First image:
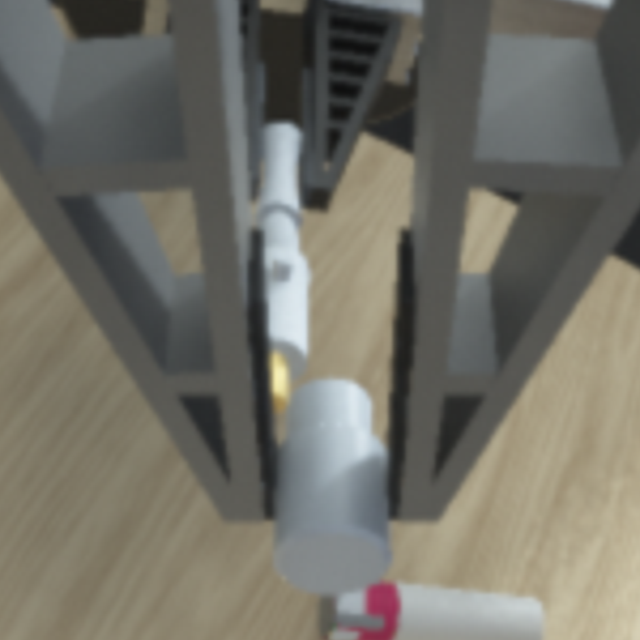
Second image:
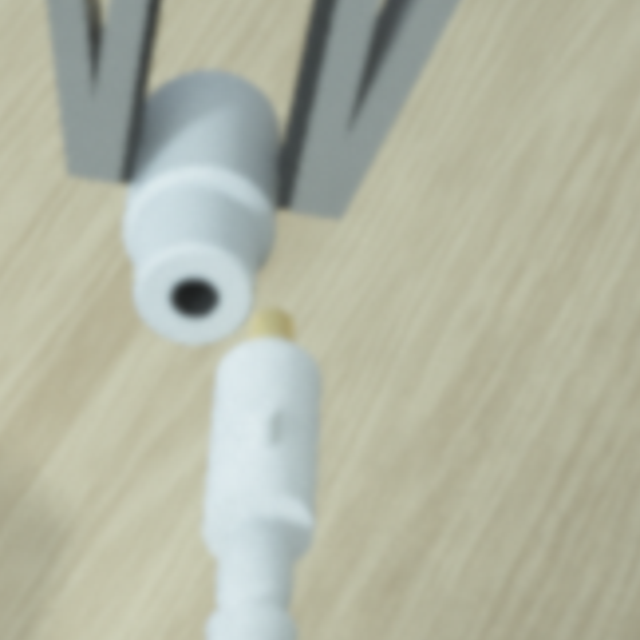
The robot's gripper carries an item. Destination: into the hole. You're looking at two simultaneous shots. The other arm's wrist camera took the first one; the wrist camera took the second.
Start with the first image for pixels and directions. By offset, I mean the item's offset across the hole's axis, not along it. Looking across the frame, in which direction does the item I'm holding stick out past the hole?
To the left.
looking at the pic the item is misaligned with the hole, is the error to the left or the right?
to the left
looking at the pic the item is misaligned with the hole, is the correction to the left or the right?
to the right
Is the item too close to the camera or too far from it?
Too far
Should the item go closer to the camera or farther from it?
Closer
